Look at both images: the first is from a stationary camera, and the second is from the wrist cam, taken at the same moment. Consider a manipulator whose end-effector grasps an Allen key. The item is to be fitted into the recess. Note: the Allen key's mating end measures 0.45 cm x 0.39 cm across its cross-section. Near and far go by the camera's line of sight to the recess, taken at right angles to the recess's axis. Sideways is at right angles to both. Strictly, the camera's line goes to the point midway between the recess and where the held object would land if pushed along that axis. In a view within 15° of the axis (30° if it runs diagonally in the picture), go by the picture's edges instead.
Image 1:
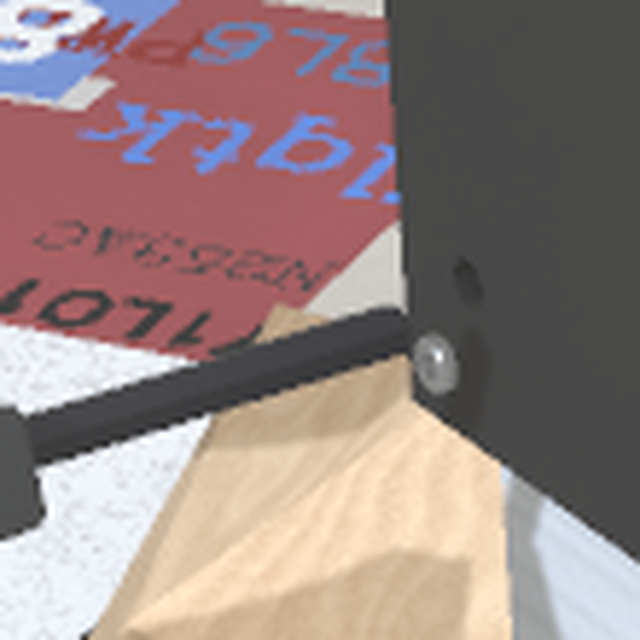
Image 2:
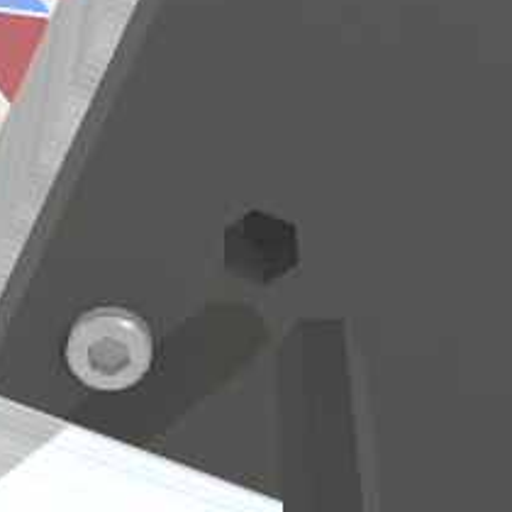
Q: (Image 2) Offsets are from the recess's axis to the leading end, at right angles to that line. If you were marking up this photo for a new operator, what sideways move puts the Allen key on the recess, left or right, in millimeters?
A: Left, 3 mm
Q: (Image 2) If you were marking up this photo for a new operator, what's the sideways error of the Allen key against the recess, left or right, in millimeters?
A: Right, 3 mm
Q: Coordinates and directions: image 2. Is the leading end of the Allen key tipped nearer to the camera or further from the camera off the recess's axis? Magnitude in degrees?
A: 0 degrees
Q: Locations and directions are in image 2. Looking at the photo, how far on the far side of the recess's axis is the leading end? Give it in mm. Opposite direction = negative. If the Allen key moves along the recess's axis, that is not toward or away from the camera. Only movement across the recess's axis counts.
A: +2
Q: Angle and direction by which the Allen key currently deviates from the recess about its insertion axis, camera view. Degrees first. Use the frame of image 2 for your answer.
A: 21° counterclockwise
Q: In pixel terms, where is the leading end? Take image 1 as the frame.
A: (399, 328)
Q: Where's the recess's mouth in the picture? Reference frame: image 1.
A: (468, 284)
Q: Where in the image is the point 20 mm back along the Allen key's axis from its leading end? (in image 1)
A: (177, 396)
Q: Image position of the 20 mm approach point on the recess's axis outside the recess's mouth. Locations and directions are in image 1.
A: (251, 352)
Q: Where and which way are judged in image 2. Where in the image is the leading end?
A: (319, 349)
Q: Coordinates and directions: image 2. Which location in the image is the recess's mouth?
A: (259, 248)
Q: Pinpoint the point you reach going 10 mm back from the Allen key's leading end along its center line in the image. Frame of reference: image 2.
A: (328, 459)
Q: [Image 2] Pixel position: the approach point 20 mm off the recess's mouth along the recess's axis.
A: (266, 453)
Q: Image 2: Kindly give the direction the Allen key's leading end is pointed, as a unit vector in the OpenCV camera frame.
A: [-0.03, -0.34, 0.94]
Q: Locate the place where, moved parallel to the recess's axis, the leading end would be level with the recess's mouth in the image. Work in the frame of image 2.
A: (312, 270)
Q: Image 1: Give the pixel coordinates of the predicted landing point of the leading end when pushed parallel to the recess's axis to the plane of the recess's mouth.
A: (490, 299)
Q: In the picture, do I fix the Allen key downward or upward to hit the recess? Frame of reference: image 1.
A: Fix it upward in the picture.
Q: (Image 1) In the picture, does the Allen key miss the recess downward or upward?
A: It misses downward in the picture.
